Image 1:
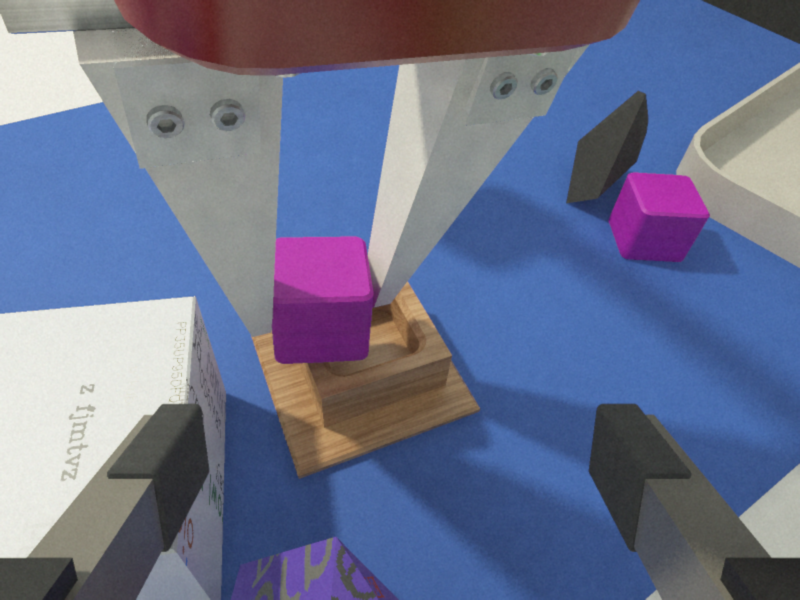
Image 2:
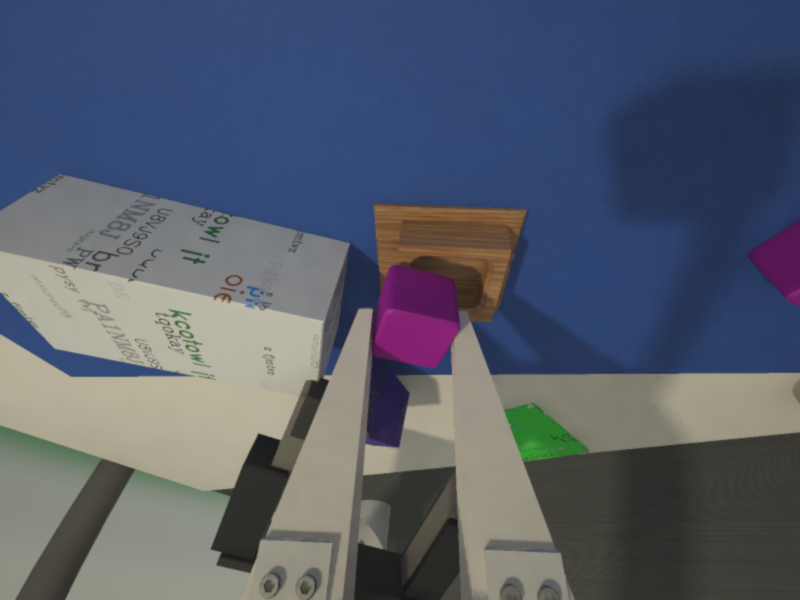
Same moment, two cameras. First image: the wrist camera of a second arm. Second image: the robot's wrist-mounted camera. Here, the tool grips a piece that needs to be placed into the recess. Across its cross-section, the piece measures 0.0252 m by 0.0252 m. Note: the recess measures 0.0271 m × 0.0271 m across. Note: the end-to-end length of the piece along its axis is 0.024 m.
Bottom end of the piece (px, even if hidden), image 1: (320, 330)
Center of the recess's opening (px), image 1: (363, 324)
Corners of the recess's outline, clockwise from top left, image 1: (305, 304), (387, 281), (424, 345), (335, 374)
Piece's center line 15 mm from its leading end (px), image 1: (320, 291)
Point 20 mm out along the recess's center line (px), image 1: (364, 278)
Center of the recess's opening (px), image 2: (449, 287)
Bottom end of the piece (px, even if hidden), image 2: (414, 294)
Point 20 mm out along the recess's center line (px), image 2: (448, 327)
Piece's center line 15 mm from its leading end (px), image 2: (414, 322)
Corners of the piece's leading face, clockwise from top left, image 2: (392, 264), (454, 278), (433, 320), (378, 308)
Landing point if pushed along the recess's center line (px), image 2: (415, 286)
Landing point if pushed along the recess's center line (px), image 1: (321, 339)
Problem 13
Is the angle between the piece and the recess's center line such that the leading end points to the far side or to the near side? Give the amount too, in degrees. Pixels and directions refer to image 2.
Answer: 4° to the far side
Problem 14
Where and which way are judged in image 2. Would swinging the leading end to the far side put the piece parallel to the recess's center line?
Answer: No
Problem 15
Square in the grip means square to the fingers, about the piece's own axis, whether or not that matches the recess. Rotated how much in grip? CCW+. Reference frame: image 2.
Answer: -16°
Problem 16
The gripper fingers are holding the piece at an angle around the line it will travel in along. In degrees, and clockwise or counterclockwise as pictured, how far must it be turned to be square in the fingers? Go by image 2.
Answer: 16 degrees, counterclockwise
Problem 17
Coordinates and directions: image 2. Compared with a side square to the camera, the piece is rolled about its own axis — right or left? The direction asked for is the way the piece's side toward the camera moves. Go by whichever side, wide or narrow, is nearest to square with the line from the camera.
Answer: Right
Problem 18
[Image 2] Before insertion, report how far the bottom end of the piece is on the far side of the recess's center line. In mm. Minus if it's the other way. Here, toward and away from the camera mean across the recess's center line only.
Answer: +0.4
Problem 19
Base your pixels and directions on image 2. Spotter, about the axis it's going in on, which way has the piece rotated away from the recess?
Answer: Clockwise
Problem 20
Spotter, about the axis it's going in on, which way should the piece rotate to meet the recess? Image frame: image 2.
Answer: Counterclockwise
